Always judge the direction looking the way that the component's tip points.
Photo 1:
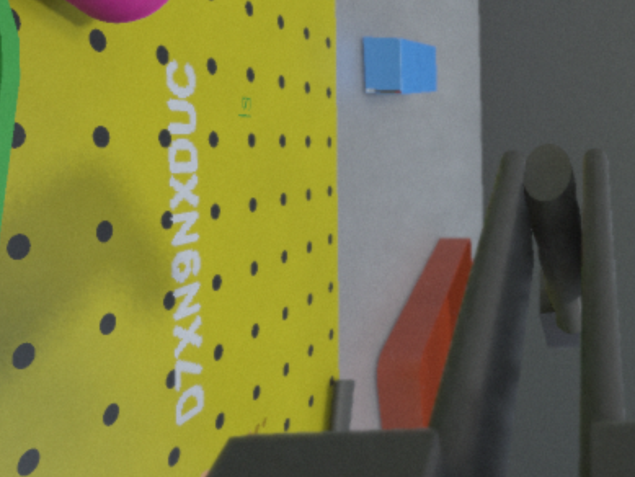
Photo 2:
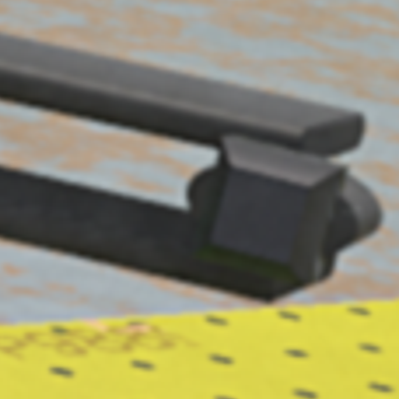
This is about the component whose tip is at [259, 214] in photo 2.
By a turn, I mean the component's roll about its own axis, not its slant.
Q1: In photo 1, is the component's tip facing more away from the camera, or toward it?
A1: away
